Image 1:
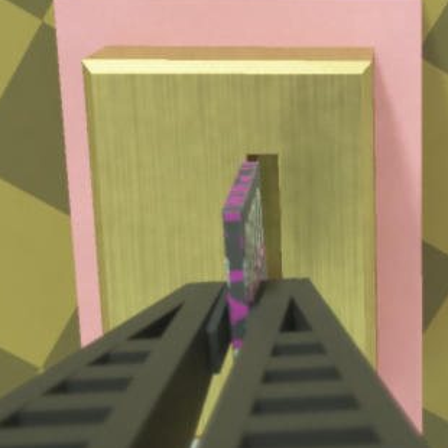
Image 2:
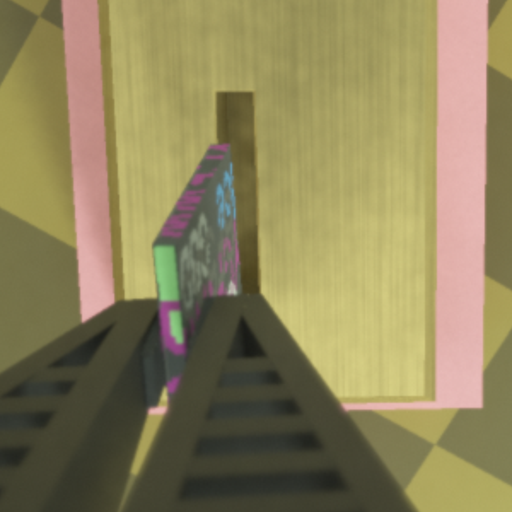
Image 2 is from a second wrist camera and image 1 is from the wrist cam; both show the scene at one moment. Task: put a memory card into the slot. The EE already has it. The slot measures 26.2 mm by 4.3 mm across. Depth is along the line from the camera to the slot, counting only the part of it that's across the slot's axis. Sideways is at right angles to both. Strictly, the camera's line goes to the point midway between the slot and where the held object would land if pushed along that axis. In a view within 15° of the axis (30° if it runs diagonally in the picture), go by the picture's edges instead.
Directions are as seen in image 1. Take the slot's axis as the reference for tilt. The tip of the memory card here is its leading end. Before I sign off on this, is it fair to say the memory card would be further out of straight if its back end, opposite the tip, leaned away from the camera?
No
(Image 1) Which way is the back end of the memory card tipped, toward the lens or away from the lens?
Toward the lens
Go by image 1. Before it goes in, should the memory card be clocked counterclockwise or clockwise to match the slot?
clockwise
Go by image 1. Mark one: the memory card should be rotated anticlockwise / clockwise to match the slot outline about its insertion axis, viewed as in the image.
clockwise
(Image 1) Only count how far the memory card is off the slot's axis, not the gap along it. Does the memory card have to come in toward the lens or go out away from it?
out
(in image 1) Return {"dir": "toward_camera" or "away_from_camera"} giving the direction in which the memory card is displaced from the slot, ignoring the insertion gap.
{"dir": "toward_camera"}
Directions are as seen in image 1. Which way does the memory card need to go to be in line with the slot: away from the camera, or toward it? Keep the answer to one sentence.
It needs to go away from the camera.
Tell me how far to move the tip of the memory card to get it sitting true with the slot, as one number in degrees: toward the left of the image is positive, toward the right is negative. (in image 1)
-2°
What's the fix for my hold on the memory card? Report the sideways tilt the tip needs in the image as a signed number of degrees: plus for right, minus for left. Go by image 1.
2°
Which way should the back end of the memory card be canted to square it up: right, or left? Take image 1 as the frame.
It should be canted left.
